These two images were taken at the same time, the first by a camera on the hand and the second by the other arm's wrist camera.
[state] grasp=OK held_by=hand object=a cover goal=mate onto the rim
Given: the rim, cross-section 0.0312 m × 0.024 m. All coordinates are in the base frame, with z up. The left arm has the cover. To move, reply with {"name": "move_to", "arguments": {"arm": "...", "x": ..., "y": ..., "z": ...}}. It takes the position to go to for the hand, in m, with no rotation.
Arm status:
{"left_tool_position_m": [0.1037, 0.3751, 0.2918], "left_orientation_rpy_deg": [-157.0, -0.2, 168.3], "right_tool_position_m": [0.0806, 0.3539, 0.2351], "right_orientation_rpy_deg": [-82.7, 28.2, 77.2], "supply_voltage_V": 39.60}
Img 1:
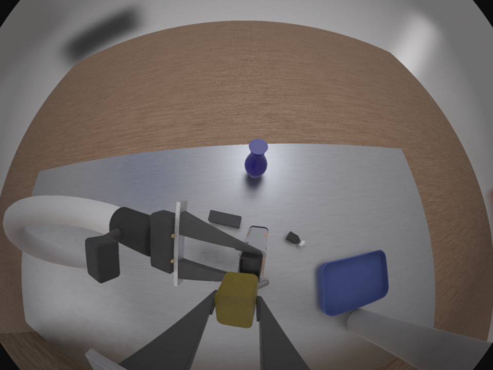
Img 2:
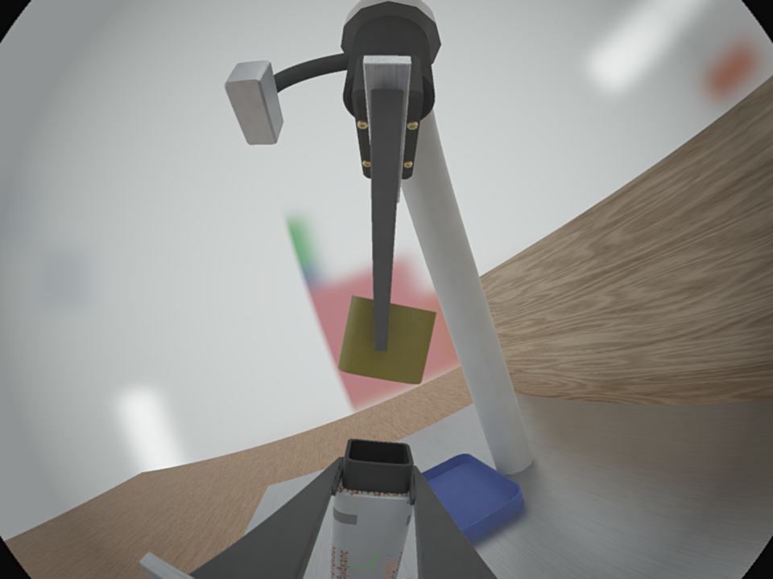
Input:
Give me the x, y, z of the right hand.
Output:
[0.0806, 0.3539, 0.2351]

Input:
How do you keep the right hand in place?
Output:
{"name": "move_to", "arguments": {"arm": "right", "x": 0.0806, "y": 0.3539, "z": 0.2351}}
